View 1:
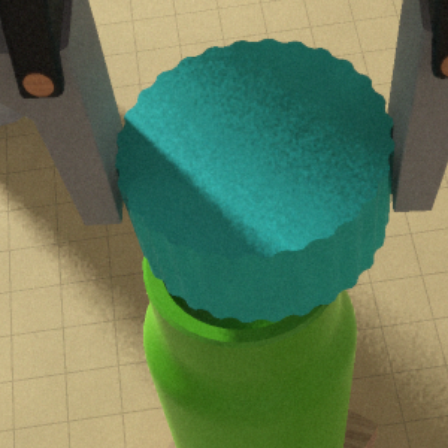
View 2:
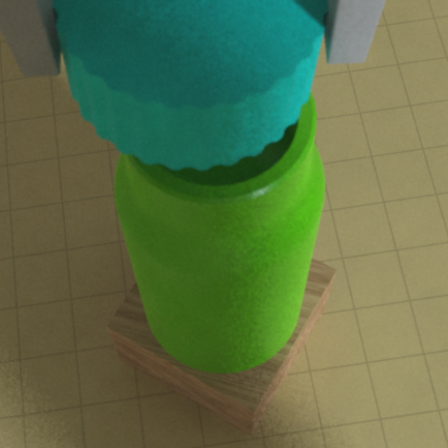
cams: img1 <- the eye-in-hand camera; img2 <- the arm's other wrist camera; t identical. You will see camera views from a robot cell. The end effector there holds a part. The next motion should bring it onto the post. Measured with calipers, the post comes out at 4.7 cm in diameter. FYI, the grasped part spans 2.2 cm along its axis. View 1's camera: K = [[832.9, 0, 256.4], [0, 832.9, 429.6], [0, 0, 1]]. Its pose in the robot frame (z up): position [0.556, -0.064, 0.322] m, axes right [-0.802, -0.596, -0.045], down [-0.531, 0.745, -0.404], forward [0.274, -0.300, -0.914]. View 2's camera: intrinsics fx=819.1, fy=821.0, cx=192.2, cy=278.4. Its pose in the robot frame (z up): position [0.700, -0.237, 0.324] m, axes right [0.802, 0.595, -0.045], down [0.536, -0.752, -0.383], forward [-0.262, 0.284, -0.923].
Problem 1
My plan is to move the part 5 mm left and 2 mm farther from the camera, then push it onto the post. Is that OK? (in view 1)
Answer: Not yet. Tilt the part's back end 3° right, pivoting on its bottom. Then make that move, and guide it straight on.

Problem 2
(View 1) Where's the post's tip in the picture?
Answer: (242, 258)

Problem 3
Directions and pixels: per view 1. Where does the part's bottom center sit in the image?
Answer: (262, 214)

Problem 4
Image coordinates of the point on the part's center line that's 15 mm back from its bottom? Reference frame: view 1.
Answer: (255, 165)

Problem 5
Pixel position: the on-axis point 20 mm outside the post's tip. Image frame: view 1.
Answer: (236, 201)

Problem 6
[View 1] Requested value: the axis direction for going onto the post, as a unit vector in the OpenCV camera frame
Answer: [0.04, 0.40, 0.91]

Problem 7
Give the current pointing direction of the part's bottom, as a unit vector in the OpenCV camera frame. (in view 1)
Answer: [0.09, 0.40, 0.91]

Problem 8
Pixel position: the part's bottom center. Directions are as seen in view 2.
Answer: (190, 63)

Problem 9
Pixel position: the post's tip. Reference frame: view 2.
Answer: (216, 113)

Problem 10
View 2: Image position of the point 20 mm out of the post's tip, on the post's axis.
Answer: (215, 60)

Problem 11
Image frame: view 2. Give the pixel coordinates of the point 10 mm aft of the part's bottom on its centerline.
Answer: (190, 32)

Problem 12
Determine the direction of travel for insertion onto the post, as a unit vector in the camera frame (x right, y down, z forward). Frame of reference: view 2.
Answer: [0.04, 0.38, 0.92]

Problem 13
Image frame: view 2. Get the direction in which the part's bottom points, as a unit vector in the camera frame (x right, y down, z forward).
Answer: [0.00, 0.39, 0.92]

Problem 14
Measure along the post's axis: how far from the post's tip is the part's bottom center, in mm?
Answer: 17 mm

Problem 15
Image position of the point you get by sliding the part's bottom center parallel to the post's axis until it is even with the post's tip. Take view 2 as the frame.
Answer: (194, 109)

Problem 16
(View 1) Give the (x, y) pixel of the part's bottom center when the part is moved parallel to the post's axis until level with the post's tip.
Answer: (265, 262)

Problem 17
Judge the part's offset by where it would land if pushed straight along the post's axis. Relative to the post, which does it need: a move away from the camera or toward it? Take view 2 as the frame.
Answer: toward

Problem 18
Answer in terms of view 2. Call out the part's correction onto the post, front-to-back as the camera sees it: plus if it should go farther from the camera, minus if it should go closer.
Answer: -2 mm
